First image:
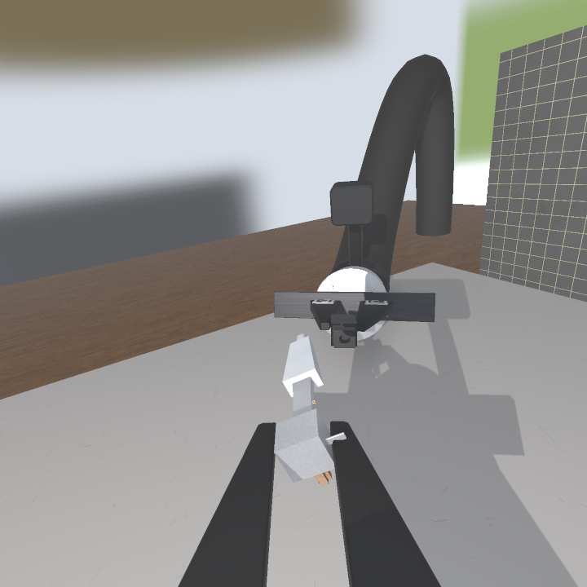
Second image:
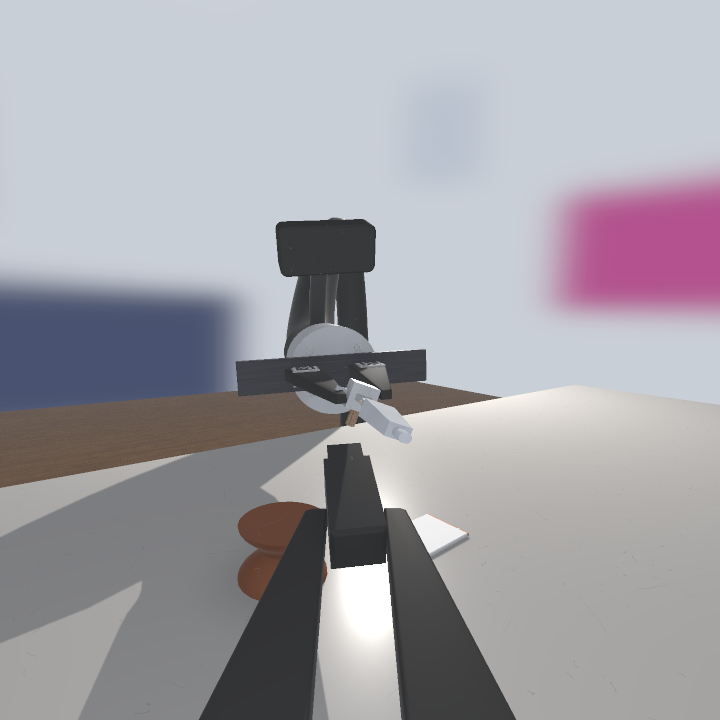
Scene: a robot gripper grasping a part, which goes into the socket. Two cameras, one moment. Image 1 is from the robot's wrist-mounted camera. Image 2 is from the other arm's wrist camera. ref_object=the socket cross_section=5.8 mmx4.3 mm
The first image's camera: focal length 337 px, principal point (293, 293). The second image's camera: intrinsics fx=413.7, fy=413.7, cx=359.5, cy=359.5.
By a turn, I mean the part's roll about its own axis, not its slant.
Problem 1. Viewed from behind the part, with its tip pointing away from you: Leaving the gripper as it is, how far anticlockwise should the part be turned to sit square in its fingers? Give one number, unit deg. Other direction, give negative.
-24
